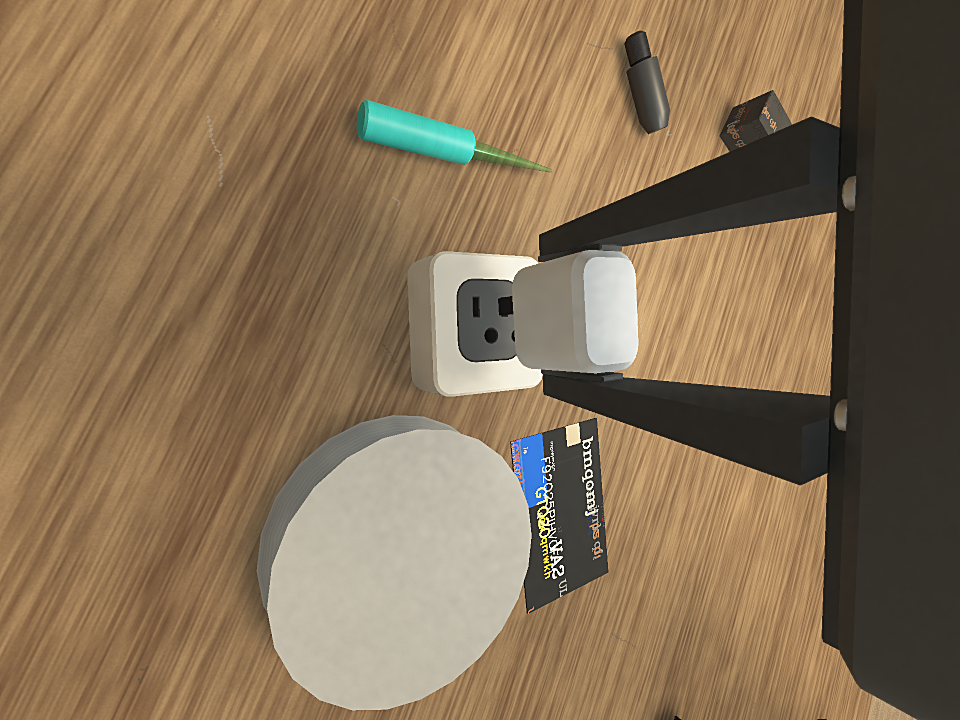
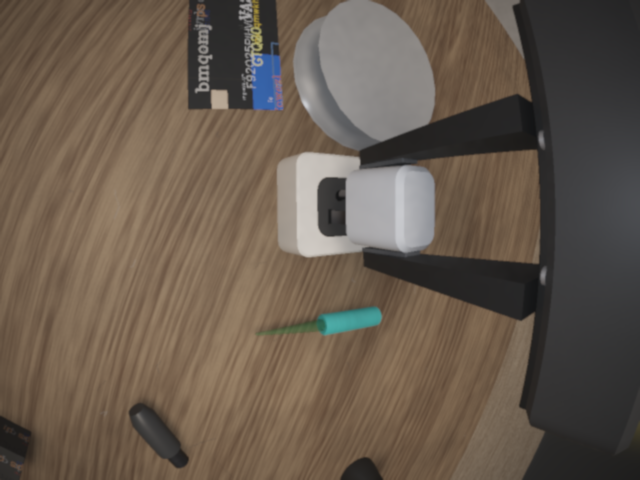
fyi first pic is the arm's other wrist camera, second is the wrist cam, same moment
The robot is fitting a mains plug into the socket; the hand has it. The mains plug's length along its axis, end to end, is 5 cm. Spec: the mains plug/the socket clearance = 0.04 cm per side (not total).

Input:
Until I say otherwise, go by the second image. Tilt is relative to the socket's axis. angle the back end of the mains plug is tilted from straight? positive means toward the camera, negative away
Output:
-1.5°

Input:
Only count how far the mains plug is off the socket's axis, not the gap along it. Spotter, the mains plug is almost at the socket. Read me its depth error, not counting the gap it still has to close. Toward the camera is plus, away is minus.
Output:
+5 mm
